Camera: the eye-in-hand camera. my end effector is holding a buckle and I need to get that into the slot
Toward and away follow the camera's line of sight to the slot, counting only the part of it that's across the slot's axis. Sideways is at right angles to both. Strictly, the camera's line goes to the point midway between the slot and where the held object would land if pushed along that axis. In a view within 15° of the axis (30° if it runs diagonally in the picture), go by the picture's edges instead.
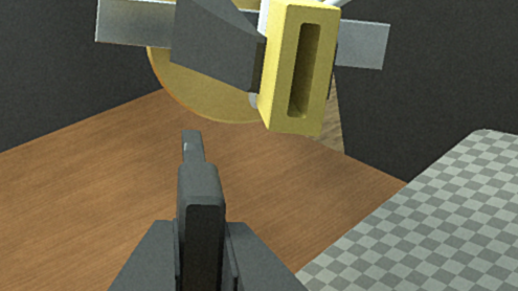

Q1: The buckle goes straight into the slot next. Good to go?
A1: Not yet. Tilt the buckle's back end 3° closer to the camera, pivoting on its leading end. Twist it 4° clockwise, as seen from its back end. Shift the buckle 34 mm right and 10 mm closer to the camera. Then slide it straight in.

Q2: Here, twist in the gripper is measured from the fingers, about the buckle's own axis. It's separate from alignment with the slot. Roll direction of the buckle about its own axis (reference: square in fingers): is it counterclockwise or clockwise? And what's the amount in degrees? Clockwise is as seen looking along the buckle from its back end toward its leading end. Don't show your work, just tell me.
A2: 0°

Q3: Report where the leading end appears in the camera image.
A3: (189, 173)

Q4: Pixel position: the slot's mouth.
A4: (303, 71)

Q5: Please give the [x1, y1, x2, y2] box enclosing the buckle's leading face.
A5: [178, 129, 200, 215]

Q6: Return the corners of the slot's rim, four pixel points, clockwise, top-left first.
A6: (301, 22), (321, 24), (306, 118), (286, 116)

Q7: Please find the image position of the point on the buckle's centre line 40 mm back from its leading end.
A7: (198, 268)

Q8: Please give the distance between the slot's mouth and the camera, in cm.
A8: 14.6 cm

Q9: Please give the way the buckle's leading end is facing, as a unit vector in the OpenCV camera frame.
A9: [0.00, -0.24, 0.97]

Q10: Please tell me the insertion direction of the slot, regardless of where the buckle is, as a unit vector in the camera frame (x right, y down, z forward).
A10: [0.05, -0.21, 0.98]

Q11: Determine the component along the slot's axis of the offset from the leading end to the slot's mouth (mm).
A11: 16 mm

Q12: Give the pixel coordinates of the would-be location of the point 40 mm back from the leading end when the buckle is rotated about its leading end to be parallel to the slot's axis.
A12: (187, 261)

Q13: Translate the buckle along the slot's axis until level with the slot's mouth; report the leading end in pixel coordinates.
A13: (189, 151)
